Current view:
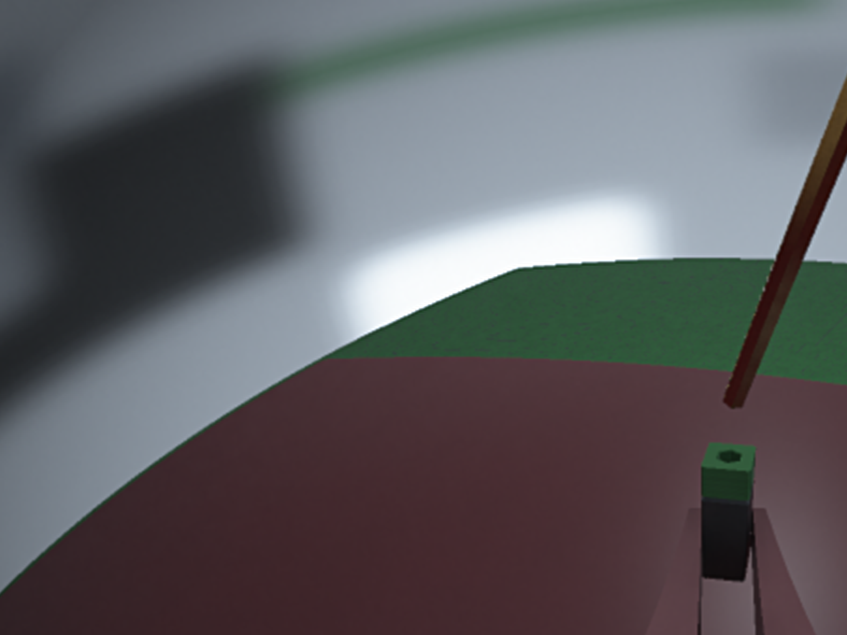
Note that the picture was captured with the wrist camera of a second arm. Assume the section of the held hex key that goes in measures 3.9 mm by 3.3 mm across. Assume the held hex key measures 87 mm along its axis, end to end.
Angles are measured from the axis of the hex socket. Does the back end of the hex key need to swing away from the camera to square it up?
Yes
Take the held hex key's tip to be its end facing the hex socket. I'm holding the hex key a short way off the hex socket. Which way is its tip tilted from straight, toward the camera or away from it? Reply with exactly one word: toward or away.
away
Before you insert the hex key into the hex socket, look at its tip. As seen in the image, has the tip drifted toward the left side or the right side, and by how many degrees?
The left side, 14 degrees
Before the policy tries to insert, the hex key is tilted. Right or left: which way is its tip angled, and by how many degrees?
Left, 14 degrees
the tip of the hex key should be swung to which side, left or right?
right
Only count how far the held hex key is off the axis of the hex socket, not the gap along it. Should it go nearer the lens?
Yes
